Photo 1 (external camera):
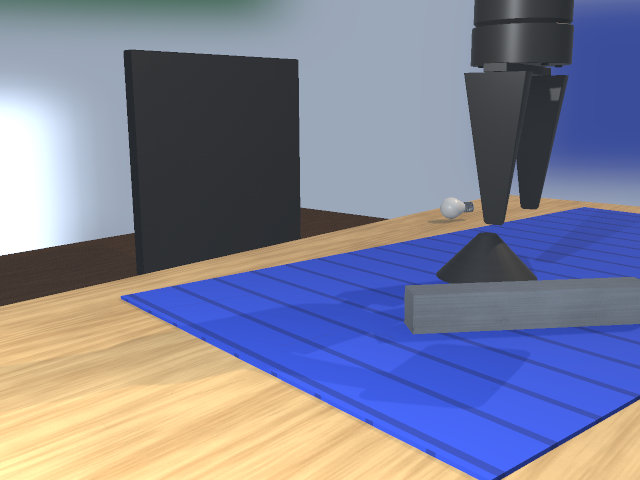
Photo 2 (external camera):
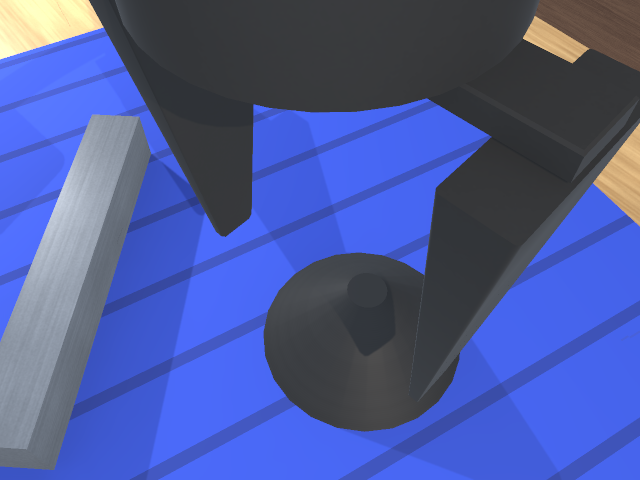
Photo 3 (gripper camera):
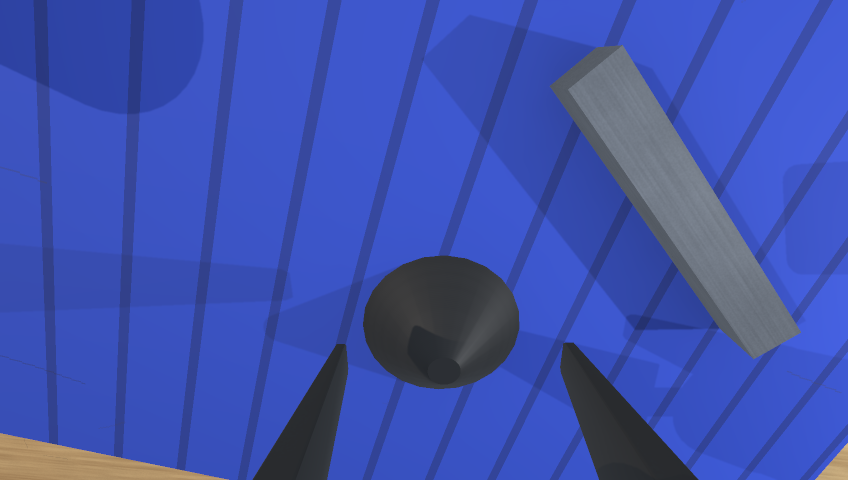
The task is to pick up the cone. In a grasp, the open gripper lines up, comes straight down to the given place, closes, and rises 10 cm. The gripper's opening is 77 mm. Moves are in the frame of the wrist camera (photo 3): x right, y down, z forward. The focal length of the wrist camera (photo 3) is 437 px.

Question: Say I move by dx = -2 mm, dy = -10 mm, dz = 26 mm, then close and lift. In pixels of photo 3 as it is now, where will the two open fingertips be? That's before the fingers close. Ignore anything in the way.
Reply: (352, 316) and (536, 315)

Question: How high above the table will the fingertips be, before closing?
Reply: 20 mm

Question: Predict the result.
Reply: It slips out as the fingers close.

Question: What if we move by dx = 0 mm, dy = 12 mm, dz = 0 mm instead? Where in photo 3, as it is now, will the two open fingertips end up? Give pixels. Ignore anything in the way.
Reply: (347, 389) and (561, 388)

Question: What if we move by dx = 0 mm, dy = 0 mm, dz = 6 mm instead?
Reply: (350, 352) and (556, 351)

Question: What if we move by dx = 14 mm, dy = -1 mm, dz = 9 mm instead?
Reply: (388, 347) and (591, 346)
